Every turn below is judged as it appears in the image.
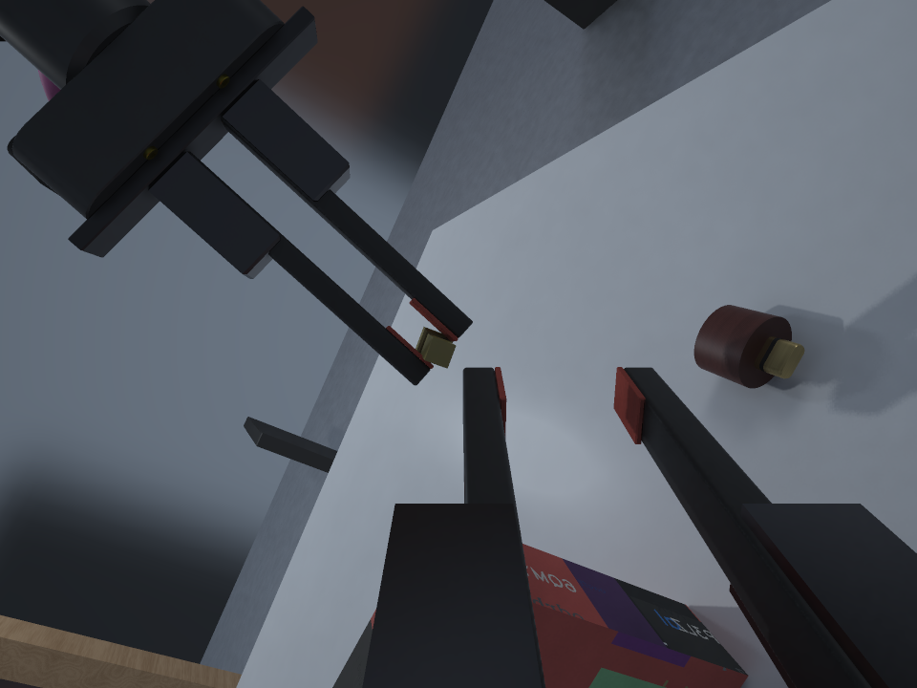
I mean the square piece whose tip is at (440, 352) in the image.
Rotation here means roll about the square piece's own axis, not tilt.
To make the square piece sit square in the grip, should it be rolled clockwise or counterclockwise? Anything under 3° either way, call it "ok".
Clockwise

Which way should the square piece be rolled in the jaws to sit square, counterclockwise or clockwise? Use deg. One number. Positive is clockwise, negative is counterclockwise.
22
